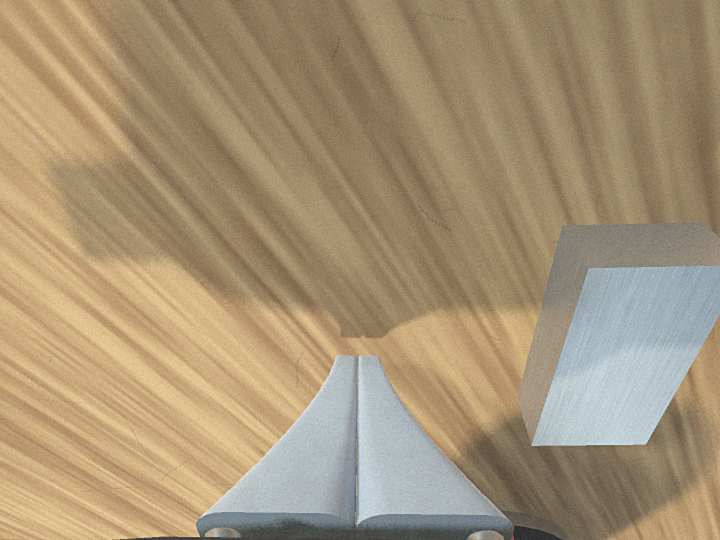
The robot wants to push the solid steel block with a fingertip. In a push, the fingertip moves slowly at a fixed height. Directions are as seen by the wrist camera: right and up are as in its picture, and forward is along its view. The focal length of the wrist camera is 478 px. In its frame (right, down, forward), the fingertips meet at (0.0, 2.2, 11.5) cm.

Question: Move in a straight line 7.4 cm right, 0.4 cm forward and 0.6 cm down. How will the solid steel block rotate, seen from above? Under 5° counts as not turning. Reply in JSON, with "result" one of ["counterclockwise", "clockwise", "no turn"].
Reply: {"result": "counterclockwise"}

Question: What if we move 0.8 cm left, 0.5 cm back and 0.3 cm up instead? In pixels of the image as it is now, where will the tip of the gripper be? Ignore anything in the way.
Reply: (325, 352)

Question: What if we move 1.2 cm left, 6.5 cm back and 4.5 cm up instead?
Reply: (238, 52)

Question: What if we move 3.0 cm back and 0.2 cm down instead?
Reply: (357, 403)

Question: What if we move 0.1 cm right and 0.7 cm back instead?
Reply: (363, 368)

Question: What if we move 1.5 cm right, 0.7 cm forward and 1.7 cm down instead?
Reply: (418, 421)

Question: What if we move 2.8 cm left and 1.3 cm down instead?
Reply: (243, 414)
